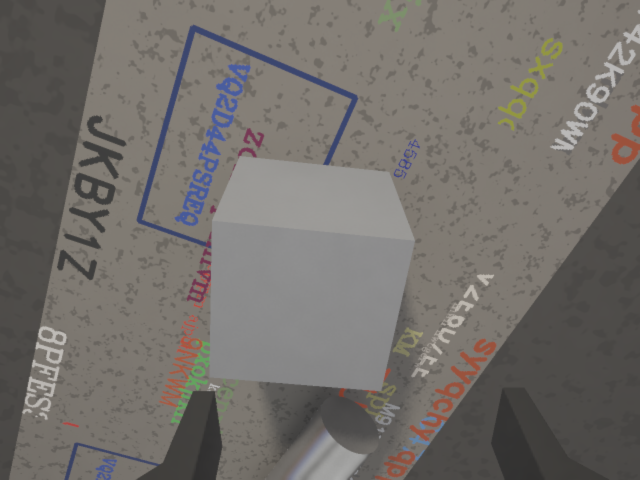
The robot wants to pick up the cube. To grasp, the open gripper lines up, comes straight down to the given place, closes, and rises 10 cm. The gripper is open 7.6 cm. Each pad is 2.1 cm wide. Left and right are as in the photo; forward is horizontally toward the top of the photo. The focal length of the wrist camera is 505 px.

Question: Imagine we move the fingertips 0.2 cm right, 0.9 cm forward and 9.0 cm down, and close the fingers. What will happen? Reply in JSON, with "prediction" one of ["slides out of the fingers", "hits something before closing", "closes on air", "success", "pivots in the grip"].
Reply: {"prediction": "hits something before closing"}
